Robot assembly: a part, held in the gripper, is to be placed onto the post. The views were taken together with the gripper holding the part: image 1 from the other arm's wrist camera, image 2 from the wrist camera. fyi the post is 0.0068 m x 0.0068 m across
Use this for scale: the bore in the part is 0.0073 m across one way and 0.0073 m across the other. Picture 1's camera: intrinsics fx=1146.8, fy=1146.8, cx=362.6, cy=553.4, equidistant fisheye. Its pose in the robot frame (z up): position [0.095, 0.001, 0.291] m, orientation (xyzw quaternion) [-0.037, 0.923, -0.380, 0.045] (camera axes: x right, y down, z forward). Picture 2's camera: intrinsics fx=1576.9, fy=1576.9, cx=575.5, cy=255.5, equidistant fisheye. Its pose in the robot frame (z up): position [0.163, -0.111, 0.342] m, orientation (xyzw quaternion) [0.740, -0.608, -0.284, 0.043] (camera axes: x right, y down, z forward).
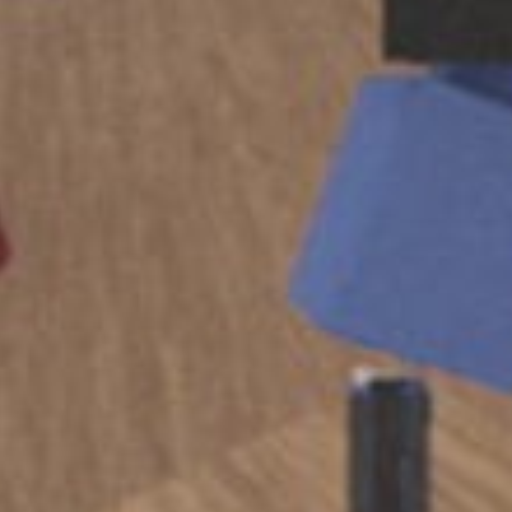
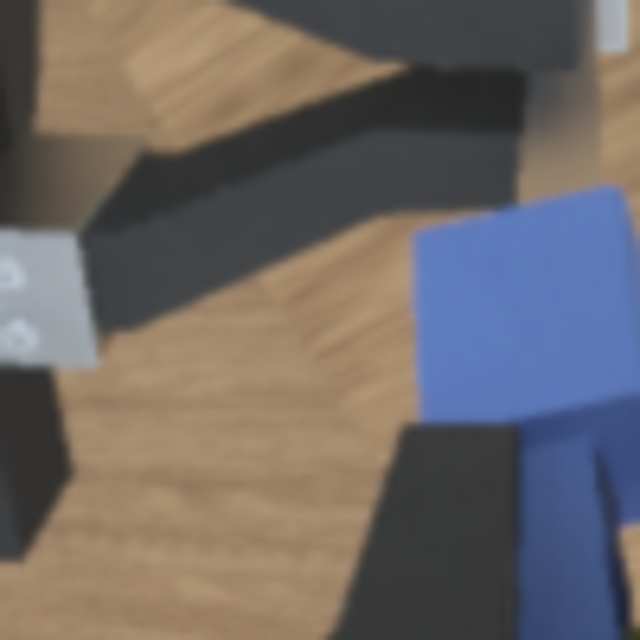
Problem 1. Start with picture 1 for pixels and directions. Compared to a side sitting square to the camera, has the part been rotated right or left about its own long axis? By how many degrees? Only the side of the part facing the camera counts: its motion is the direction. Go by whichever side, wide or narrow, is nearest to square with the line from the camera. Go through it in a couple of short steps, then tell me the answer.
Across its leading end, its midline runs from (298, 311) to (488, 373)
Square to the camera, that would run from (297, 307) to (495, 379)
So it's rolled about 19° right
=> 19 degrees right
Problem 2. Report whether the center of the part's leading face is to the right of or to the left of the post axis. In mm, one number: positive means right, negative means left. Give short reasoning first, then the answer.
Leading end at (396, 342), post at (389, 375)
Gap along the axis ≈ 3.1 mm
Pushed straight on, it lands at (396, 380)
Its miss has a component of 7.0 px right
Scale that way ≈ 12.44 px/mm
Offset = 7.0 / 12.44 = 0.6 mm
=> 0.6
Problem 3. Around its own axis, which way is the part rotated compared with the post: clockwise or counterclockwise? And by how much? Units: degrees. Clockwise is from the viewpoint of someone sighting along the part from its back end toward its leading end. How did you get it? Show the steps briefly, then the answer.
Across its leading end, its midline runs from (298, 311) to (488, 373)
Matched to the post, that would run from (296, 307) to (494, 378)
So it's rolled about 15° counterclockwise
=> 15 degrees counterclockwise
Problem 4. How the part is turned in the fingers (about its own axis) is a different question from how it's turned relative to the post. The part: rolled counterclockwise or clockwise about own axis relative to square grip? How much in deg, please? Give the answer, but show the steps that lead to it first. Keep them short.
Across its leading end, its midline runs from (298, 311) to (488, 373)
Square in the fingers, that would run from (296, 307) to (494, 378)
So it's rolled about 14° counterclockwise
=> 14 degrees counterclockwise
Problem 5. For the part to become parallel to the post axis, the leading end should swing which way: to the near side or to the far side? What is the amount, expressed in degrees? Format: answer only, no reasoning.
7 degrees to the far side
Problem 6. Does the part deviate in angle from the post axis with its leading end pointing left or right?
left
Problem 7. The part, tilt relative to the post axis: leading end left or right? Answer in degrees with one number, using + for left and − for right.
19
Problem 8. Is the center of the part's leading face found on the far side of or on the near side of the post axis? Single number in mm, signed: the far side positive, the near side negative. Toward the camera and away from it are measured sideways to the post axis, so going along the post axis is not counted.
-1.5
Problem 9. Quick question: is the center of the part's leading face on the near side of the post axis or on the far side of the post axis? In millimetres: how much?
1.5 mm to the near side
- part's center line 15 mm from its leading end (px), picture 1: (462, 165)
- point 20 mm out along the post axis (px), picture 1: (391, 127)
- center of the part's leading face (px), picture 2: (540, 273)
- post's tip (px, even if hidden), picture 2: (559, 248)
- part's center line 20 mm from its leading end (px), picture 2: (564, 484)
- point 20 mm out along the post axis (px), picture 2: (554, 387)
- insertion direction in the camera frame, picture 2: [0.01, -0.49, 0.87]
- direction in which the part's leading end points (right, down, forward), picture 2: [-0.10, -0.75, 0.66]
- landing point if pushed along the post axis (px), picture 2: (541, 254)
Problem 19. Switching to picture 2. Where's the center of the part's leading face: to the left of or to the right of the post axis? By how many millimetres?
1.4 mm left
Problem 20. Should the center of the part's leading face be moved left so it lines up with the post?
no
